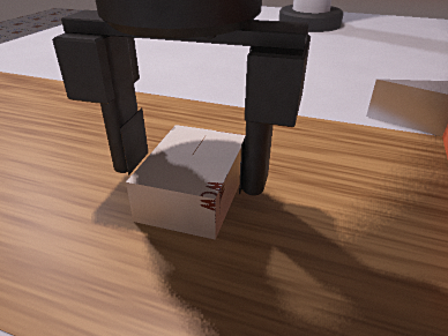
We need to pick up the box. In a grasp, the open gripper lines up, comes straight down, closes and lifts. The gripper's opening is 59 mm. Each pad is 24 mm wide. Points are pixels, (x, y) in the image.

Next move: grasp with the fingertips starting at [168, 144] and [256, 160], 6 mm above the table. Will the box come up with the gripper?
Yes
